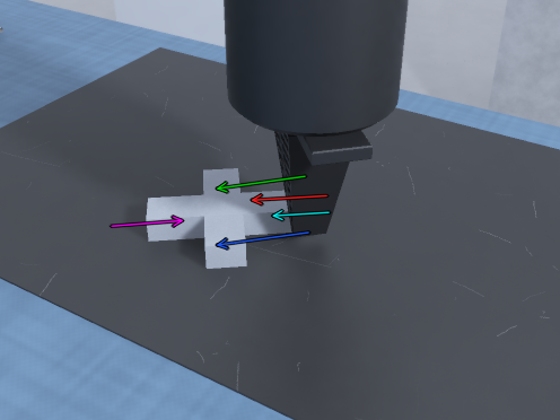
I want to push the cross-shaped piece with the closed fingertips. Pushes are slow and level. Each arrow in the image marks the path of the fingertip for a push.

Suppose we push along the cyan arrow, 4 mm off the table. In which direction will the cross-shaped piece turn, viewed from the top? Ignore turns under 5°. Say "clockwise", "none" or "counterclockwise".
none
